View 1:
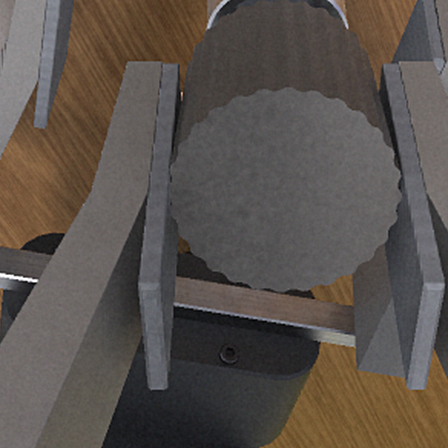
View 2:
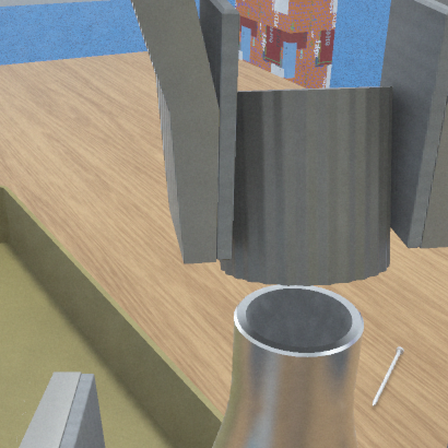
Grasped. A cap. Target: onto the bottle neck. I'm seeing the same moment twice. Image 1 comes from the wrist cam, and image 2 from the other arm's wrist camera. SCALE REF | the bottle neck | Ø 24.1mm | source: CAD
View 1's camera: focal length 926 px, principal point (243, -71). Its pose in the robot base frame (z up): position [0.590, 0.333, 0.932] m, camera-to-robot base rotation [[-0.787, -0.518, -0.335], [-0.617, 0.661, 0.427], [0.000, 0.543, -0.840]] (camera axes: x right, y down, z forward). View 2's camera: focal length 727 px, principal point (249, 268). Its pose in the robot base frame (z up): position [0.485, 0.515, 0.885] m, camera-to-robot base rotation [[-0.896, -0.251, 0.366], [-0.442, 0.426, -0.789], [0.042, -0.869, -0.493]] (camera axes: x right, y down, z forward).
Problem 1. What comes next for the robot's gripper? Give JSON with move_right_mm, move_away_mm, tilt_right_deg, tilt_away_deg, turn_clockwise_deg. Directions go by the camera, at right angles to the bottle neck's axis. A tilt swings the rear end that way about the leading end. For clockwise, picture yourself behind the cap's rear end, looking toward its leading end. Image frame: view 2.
{"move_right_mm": -0.1, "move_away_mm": 0.3, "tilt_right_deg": 6, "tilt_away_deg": -15, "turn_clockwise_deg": 0}
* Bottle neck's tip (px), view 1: (277, 39)
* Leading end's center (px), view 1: (279, 86)
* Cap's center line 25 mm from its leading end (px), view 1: (283, 172)
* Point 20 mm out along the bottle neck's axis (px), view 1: (281, 125)
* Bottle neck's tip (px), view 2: (299, 315)
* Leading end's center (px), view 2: (304, 263)
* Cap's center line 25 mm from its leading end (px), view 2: (302, 119)
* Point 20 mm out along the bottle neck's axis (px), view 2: (307, 218)
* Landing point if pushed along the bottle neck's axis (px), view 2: (299, 316)
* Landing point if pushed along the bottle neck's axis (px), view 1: (277, 40)
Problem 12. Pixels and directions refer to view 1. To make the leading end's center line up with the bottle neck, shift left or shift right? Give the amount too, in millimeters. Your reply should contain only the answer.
0.0 mm
